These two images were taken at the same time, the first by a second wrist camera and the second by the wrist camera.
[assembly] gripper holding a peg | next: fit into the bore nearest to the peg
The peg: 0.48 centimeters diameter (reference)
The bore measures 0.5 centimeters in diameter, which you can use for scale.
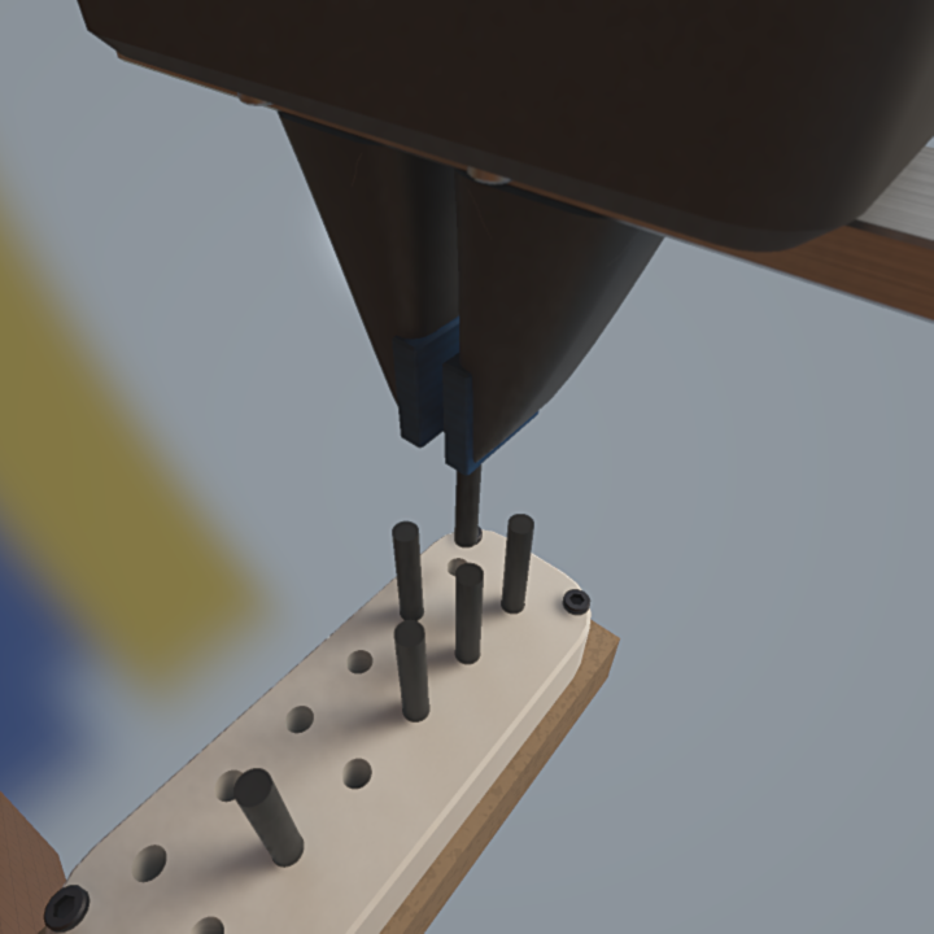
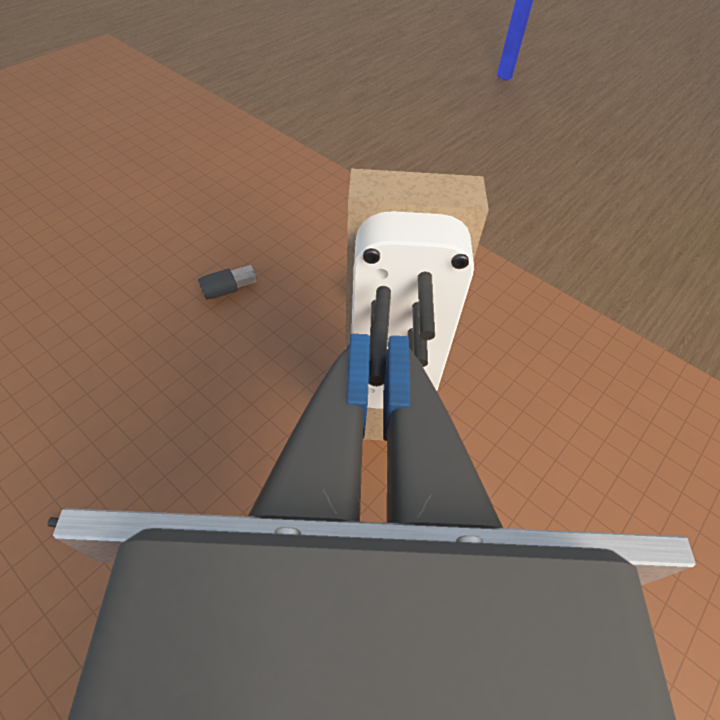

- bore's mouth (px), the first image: (458, 567)
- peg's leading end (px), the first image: (465, 539)
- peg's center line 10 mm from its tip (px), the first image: (467, 502)
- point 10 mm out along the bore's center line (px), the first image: (458, 536)
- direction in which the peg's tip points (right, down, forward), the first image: [-0.03, 0.79, 0.61]
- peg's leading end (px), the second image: (383, 291)
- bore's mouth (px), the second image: (380, 274)
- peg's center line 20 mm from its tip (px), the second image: (379, 337)
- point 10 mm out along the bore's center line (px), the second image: (380, 296)
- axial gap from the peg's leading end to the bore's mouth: 8.6 mm
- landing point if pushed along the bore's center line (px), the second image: (384, 271)
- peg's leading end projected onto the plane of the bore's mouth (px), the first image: (465, 566)
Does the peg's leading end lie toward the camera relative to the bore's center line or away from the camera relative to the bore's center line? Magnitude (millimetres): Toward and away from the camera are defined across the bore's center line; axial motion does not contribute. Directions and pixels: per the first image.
0.3 mm away
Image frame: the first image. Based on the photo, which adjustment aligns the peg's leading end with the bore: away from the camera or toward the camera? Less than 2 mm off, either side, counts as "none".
none
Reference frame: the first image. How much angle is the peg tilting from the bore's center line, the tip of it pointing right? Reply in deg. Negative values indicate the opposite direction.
-1
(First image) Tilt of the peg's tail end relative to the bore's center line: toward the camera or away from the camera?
away
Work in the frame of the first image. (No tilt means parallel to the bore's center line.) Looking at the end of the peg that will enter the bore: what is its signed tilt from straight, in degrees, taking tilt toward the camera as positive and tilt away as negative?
6°
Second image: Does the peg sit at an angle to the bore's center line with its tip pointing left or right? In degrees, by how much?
2° right
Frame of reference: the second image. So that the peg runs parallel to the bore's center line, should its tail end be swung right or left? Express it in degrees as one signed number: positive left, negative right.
-2
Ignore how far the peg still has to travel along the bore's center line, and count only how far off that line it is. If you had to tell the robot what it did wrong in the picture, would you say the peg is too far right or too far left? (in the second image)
I'd say it's too far right.
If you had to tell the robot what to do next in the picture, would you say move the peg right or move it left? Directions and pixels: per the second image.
I'd say move it left.
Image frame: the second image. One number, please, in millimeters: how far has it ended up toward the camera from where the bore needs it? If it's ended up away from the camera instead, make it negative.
+1.1 mm
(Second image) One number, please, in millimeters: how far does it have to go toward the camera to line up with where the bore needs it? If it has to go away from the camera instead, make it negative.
-1.1 mm
